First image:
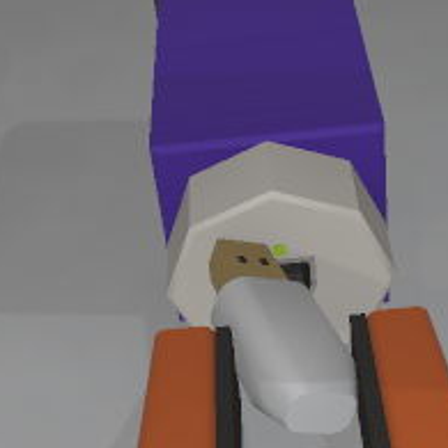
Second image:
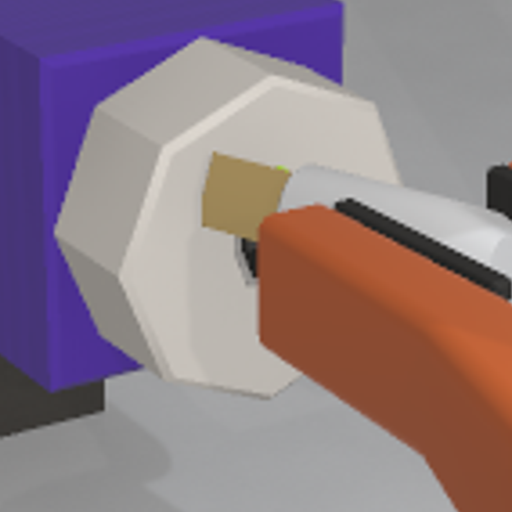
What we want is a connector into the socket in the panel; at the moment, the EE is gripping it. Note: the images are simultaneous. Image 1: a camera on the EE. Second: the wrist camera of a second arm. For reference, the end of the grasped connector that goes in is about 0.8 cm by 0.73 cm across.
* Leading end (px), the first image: (234, 261)
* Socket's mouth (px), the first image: (283, 283)
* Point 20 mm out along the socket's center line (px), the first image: (291, 373)
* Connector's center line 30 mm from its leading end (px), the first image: (304, 383)
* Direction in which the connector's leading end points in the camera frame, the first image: [-0.28, -0.51, 0.81]
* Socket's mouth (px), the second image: (277, 237)
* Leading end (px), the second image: (227, 194)
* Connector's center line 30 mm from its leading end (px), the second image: (465, 258)
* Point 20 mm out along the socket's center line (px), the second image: (386, 304)
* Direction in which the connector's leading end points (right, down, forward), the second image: [-0.75, -0.31, 0.58]
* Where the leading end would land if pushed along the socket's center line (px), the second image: (219, 189)
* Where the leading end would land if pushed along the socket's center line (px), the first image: (233, 254)
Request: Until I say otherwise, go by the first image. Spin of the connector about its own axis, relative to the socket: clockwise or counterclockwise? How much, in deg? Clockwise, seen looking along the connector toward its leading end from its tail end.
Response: Clockwise, 24°
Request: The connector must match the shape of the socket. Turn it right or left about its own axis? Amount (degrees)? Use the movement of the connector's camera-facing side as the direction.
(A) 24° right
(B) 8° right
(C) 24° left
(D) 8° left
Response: C
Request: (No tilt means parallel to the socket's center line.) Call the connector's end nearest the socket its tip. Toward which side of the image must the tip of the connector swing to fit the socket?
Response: Right
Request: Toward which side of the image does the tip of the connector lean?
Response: Left
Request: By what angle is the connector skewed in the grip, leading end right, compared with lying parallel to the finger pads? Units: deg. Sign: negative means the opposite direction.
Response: -16
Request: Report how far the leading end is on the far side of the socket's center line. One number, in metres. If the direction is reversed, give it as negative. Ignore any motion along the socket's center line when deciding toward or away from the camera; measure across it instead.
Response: -0.006
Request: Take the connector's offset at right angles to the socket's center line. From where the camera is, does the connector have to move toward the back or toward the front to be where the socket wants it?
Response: back
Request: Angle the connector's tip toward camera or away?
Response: toward
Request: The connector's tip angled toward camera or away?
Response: away
